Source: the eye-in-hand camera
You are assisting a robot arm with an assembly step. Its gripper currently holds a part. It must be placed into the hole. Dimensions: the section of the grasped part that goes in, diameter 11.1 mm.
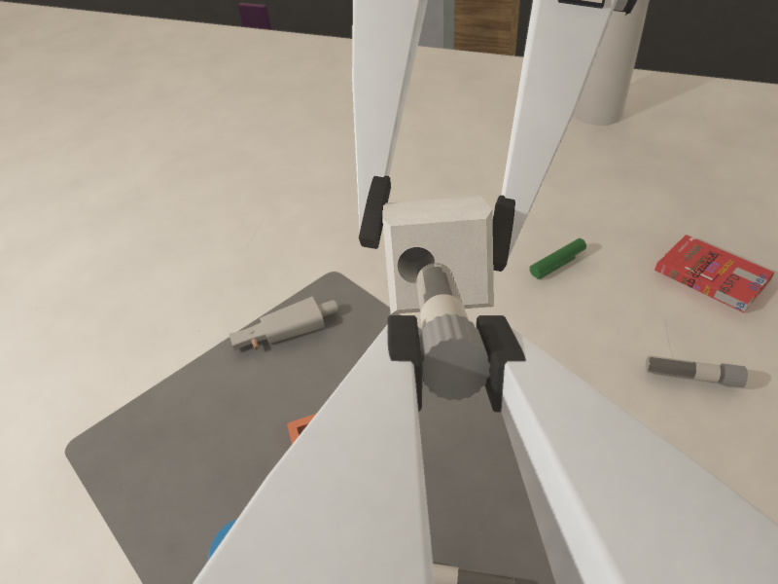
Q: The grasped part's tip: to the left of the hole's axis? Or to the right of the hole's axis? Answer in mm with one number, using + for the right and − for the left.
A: 4.8
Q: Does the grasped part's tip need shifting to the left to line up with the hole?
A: yes
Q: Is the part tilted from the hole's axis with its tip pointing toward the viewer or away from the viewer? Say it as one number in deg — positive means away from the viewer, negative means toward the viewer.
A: 1
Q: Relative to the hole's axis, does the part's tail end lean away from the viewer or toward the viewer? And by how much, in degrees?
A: toward, 1°
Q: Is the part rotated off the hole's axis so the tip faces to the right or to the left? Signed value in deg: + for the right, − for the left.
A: 0
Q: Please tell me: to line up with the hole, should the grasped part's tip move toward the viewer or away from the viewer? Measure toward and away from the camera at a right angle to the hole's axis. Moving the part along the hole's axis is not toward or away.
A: away
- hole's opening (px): (416, 265)
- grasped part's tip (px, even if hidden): (435, 280)
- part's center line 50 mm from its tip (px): (451, 352)
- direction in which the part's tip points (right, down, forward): [0.01, -0.33, 0.94]
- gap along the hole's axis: 21.5 mm
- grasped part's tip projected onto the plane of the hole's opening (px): (430, 259)
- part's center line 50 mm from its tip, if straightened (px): (453, 355)
